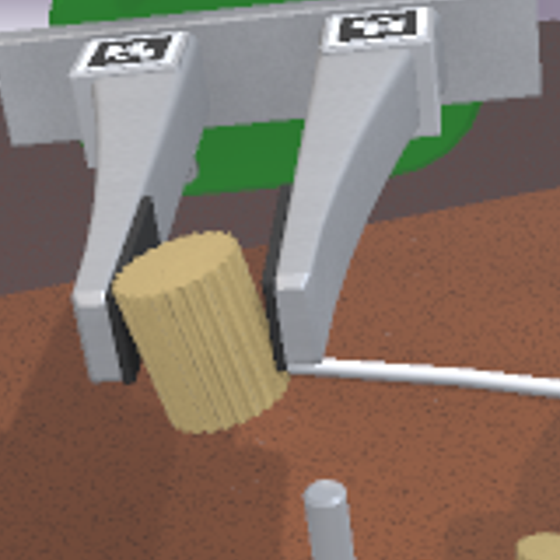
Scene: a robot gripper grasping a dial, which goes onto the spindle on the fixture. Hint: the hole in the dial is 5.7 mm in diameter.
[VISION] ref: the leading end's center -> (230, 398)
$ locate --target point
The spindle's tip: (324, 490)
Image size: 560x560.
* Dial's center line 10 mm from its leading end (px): (200, 326)
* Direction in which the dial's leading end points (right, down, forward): [0.31, 0.80, 0.52]
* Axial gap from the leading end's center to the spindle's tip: 15 mm
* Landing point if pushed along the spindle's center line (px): (247, 495)
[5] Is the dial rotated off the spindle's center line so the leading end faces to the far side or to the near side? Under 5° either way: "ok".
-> Near side
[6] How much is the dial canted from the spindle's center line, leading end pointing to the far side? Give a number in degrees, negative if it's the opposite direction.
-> -9
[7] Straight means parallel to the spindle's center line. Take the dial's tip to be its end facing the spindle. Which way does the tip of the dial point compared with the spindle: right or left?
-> Right
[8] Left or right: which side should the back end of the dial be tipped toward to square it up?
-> Right
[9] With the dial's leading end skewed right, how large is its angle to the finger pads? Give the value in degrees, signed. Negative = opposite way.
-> 12
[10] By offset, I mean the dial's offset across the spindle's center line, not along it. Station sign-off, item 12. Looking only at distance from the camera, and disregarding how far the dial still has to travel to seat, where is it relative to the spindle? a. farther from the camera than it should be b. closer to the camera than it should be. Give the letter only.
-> a
